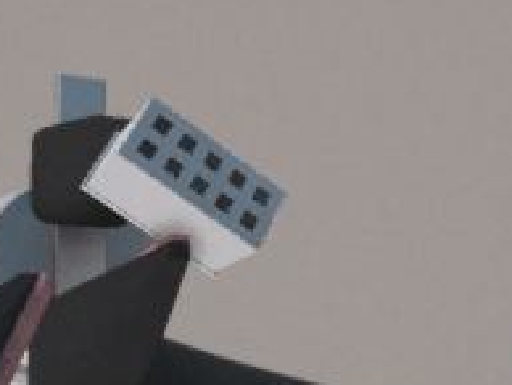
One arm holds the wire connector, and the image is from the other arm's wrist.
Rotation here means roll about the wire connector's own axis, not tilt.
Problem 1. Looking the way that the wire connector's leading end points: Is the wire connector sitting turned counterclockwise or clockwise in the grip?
counterclockwise

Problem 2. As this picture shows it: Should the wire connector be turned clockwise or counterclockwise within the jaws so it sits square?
counterclockwise

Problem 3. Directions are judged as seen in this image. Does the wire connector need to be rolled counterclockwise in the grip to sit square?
yes

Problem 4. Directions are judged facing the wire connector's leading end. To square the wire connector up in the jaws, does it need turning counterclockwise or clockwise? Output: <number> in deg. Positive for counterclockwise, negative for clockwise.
31
